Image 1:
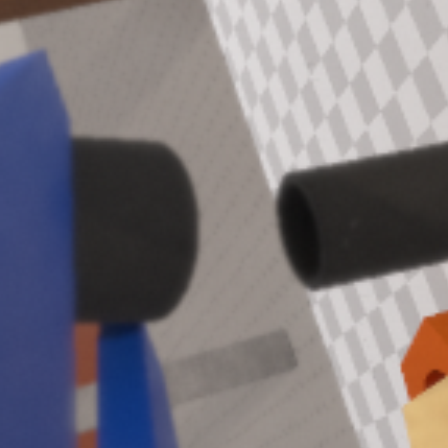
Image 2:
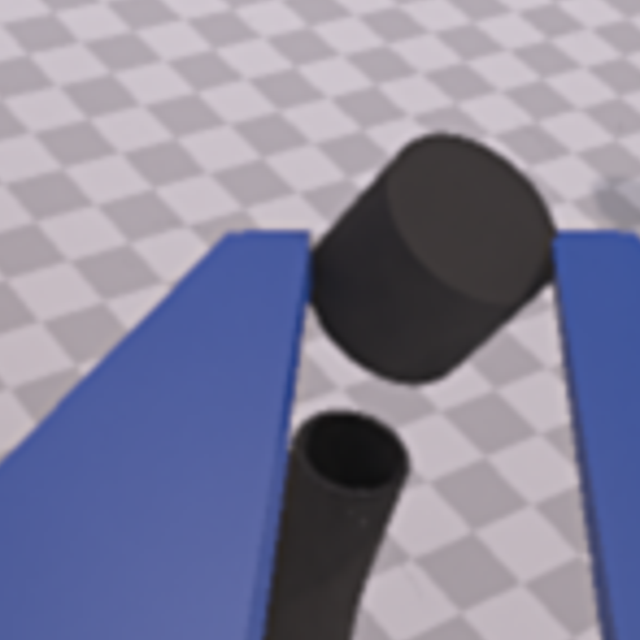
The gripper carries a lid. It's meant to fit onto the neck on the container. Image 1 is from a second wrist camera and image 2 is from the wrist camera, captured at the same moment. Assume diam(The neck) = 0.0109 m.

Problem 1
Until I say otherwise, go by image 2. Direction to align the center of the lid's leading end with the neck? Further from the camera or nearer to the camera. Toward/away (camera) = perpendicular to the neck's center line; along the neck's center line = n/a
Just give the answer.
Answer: nearer

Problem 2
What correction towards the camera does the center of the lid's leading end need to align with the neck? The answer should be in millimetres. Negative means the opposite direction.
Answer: 7

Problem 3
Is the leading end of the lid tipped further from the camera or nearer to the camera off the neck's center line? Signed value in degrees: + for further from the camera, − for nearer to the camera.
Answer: 7.4

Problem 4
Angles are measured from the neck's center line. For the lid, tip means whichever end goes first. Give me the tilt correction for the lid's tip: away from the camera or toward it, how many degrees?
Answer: Toward the camera, 7.4°

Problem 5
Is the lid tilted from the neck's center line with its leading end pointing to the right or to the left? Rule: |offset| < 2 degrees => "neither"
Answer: left

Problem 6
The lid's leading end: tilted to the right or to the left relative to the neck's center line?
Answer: left
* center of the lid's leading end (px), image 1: (152, 229)
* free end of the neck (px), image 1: (299, 231)
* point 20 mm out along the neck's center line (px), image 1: (93, 274)
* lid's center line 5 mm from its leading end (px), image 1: (106, 229)
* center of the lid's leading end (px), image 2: (388, 303)
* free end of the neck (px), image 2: (352, 452)
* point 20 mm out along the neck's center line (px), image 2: (409, 291)
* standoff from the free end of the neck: 12 mm
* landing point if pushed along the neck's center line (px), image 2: (355, 397)
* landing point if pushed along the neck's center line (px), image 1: (269, 206)

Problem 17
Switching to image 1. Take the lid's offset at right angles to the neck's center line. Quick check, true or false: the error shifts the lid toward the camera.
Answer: False

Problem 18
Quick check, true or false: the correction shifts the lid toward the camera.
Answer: True
